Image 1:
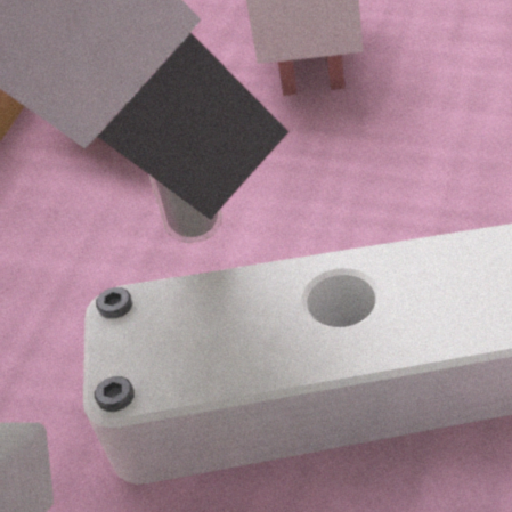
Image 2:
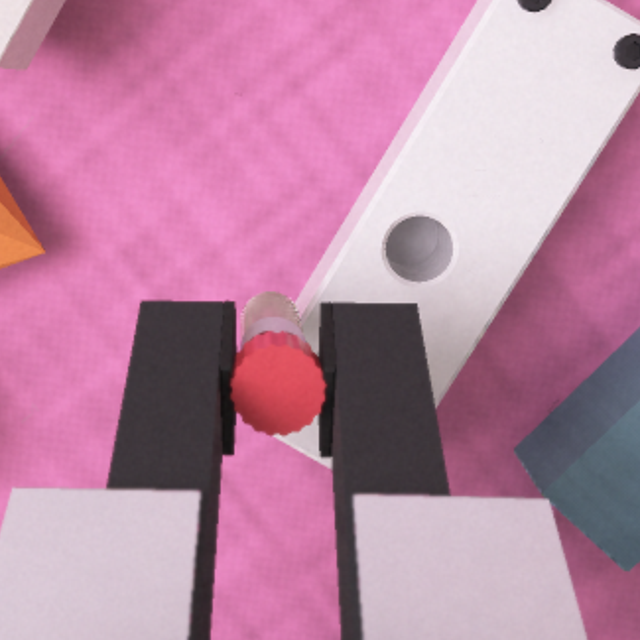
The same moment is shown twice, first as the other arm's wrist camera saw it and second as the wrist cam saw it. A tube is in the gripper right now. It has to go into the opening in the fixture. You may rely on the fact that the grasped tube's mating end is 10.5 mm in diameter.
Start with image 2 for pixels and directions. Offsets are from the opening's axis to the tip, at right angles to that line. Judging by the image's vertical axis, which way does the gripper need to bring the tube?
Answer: Up

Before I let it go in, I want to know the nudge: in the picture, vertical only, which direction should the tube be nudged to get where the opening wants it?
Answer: Up

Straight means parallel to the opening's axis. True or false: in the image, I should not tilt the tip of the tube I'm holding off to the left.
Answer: True

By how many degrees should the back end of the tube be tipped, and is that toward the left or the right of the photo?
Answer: 2.0°, toward the left.

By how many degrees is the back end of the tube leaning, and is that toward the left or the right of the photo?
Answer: 2.0°, toward the right.

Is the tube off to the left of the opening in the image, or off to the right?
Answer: It's off to the left.
